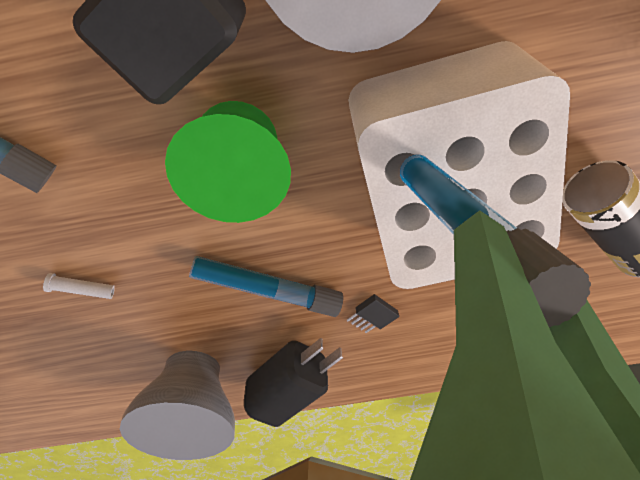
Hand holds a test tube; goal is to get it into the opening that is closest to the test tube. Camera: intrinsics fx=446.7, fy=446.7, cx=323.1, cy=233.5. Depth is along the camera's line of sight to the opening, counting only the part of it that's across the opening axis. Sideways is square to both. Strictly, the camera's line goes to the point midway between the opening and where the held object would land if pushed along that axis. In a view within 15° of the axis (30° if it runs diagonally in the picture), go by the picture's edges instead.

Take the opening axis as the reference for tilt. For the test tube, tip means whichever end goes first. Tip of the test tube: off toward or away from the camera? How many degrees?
Away, 9°
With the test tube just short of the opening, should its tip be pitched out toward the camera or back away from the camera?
Out toward the camera
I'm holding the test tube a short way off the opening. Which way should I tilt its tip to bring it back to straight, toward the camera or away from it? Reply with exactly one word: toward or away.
toward
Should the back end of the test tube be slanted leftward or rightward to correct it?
It should be slanted leftward.
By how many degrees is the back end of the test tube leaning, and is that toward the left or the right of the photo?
11°, toward the right.
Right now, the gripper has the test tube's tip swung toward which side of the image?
Left
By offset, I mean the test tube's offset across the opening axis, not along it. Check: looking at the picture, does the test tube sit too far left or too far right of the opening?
Too far right
